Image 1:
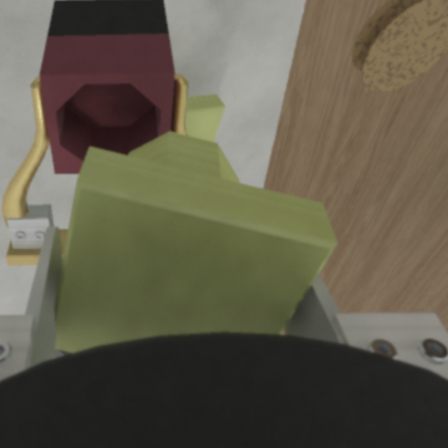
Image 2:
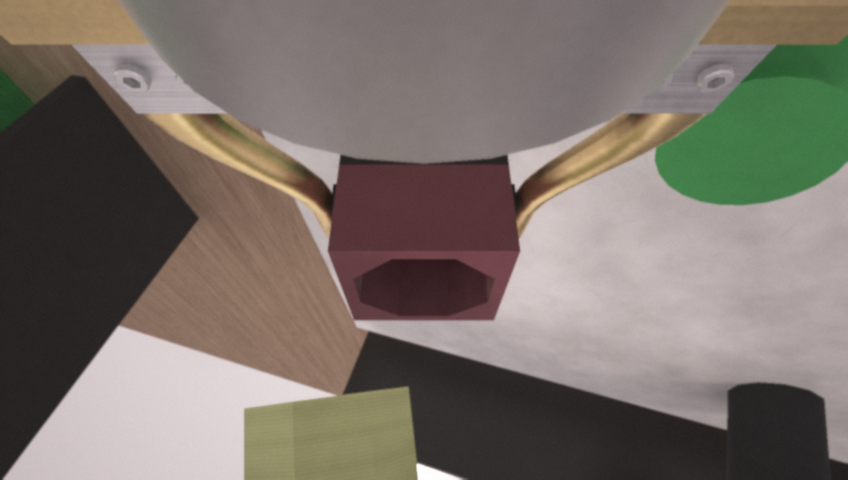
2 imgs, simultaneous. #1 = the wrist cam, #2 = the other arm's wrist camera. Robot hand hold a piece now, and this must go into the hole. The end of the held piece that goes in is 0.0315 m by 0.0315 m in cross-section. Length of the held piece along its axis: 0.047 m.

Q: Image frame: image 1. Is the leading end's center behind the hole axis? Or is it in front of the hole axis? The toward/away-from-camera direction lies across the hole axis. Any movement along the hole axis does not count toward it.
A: Behind

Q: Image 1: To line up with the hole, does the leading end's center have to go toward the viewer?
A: Yes

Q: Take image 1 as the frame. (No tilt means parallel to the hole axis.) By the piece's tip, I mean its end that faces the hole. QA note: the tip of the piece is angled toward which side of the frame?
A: Right

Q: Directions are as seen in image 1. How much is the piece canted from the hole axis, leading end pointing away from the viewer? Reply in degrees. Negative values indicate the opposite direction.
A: +12.9

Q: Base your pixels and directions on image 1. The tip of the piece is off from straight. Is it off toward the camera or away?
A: away
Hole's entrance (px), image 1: (108, 128)
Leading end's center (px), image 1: (177, 185)
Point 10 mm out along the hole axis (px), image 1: (108, 148)
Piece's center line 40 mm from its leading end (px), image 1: (172, 282)
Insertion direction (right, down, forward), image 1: [0.01, -0.74, 0.67]
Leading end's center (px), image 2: (329, 397)
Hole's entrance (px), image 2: (423, 291)
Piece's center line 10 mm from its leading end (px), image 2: (332, 449)
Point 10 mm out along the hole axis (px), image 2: (423, 331)
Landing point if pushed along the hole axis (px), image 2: (341, 288)
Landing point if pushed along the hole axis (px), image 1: (170, 131)
